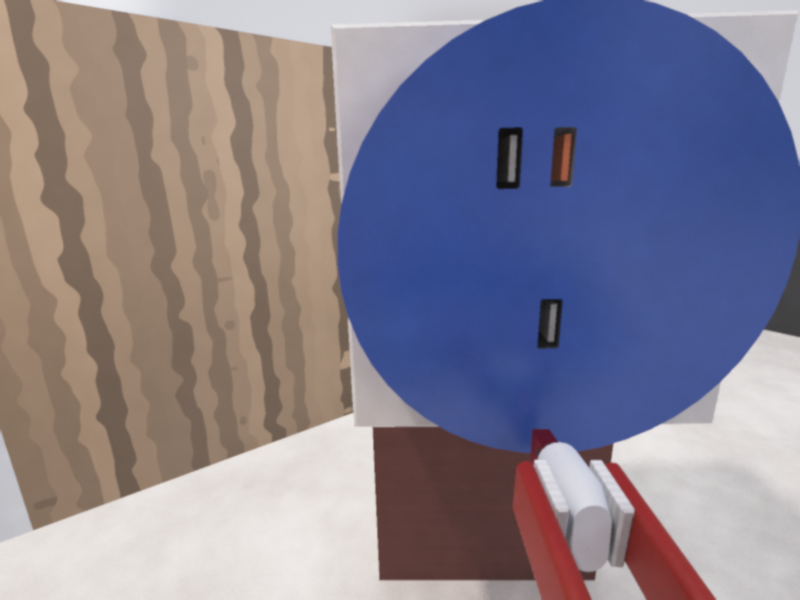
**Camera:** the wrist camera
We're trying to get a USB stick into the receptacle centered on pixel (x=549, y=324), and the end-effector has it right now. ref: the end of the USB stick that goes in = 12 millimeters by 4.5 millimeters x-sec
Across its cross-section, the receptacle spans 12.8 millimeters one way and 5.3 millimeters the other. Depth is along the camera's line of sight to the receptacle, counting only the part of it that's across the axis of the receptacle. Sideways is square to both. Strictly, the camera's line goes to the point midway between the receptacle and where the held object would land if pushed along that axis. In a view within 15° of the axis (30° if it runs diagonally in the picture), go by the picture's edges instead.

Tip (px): (539, 450)
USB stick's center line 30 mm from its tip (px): (590, 536)
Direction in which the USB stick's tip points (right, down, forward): [0.02, -0.17, 0.98]
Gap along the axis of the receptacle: 4.8 mm
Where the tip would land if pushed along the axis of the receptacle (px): (533, 439)

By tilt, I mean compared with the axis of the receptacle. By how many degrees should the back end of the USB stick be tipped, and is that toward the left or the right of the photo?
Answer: 4°, toward the left.

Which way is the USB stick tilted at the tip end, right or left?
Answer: Left

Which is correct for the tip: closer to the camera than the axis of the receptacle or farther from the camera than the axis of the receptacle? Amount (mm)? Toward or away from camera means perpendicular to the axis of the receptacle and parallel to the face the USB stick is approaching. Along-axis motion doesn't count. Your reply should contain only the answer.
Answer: Farther, 26.1 mm

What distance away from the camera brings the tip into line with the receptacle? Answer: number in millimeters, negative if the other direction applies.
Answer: -26.1

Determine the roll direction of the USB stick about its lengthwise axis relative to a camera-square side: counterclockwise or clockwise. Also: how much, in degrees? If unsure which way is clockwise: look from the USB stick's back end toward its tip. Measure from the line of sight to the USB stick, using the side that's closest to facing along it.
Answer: Clockwise, 31°

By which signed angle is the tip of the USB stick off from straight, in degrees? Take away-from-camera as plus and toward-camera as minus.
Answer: +5°

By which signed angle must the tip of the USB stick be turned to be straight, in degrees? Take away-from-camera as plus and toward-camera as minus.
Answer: -5°

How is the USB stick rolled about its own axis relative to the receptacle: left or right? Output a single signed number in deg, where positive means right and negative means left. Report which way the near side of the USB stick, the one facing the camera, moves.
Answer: 1
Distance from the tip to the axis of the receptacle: 32.2 mm
